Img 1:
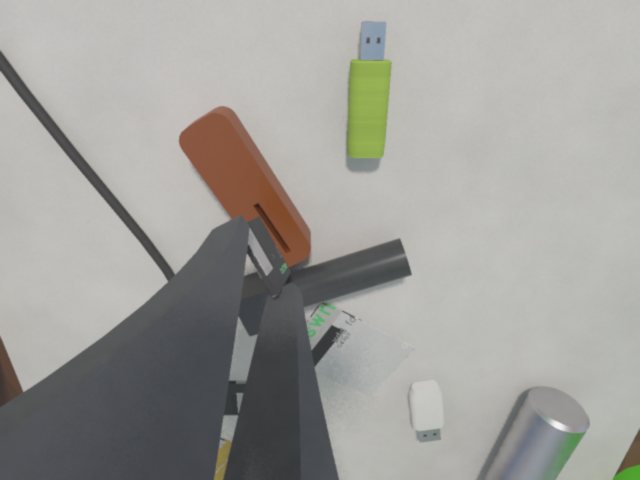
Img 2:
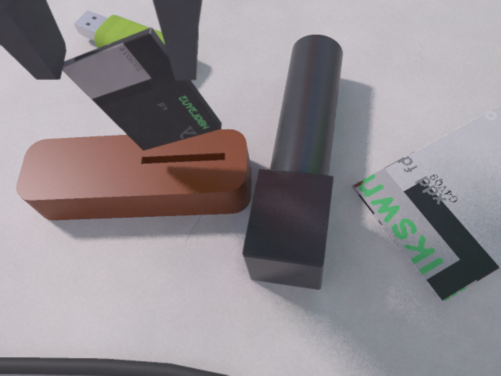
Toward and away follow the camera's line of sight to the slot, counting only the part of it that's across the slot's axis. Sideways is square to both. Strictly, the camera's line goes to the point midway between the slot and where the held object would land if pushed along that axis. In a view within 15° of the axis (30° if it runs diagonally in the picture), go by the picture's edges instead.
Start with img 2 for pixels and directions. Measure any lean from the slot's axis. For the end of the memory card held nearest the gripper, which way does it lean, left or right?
left
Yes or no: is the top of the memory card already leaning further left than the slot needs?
yes
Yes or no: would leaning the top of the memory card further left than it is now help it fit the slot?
no
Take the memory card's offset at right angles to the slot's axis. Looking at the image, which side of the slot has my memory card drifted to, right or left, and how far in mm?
Right, 1.9 mm
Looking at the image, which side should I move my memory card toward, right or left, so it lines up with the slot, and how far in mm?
Left, 1.9 mm
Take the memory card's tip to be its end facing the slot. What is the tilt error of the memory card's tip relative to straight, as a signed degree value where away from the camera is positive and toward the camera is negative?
-12.4°
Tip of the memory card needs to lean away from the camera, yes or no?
Yes
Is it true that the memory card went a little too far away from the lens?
No
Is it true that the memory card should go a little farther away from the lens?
Yes
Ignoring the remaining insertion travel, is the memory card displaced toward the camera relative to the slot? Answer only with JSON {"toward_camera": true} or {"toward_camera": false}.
{"toward_camera": true}
